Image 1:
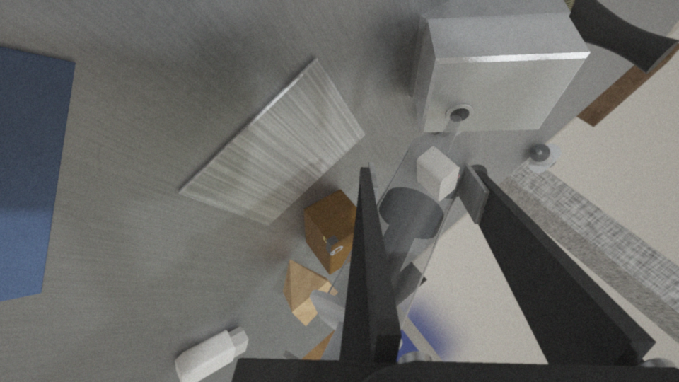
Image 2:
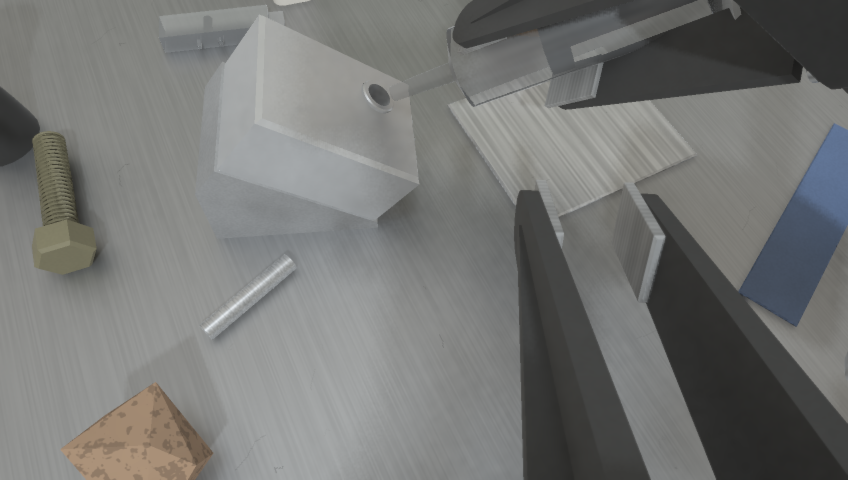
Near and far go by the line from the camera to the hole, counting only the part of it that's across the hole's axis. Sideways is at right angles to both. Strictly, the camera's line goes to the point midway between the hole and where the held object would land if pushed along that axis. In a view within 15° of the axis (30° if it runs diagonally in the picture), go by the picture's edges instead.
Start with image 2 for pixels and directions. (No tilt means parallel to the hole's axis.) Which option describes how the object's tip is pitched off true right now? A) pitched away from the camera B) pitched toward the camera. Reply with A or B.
B
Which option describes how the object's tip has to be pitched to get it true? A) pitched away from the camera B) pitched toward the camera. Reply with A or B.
A
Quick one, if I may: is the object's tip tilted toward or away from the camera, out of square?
Toward
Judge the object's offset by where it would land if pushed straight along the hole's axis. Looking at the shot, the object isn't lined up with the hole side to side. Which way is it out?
Right
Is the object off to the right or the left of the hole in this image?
The right
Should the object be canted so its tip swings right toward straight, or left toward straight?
Right
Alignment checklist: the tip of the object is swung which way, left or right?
left
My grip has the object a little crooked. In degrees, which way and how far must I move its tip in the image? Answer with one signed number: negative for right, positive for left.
-23°
